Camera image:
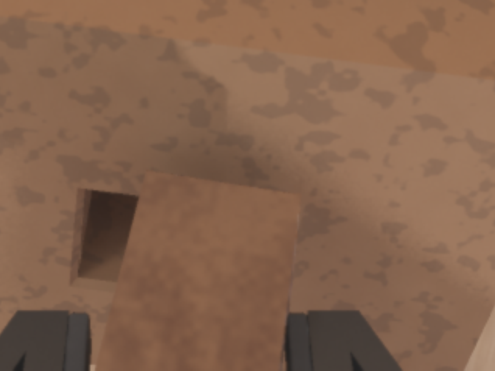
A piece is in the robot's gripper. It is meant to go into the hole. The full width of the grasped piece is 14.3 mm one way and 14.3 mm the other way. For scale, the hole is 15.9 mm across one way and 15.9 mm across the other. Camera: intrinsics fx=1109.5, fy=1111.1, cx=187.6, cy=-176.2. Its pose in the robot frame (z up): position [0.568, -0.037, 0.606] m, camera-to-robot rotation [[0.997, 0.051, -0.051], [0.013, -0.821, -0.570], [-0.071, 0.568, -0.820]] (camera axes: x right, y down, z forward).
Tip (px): (222, 226)
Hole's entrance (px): (154, 249)
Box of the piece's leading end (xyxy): [146, 169, 301, 280]
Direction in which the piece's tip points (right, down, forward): [0.19, -0.59, 0.78]
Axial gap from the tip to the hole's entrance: 5.1 mm
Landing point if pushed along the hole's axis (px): (224, 181)
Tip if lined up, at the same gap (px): (149, 294)

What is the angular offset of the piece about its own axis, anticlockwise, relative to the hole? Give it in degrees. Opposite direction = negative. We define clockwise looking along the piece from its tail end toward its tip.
+6

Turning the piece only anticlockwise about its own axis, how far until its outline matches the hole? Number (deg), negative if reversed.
-6

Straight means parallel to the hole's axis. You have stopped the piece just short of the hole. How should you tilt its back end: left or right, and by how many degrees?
Right, 7°

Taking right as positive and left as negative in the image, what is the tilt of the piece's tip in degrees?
7°

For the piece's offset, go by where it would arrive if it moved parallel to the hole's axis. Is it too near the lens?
Yes

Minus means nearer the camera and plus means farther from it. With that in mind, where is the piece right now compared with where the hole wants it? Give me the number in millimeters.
-12.3 mm

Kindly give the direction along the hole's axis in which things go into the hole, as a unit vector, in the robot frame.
[0.00, 0.00, -1.00]

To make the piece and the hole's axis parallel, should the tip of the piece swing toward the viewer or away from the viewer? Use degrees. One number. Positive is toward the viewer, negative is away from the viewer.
-3

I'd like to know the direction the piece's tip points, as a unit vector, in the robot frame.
[0.12, 0.04, -0.99]

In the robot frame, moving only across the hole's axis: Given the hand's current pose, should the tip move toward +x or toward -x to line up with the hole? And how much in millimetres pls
-x, 7.0 mm
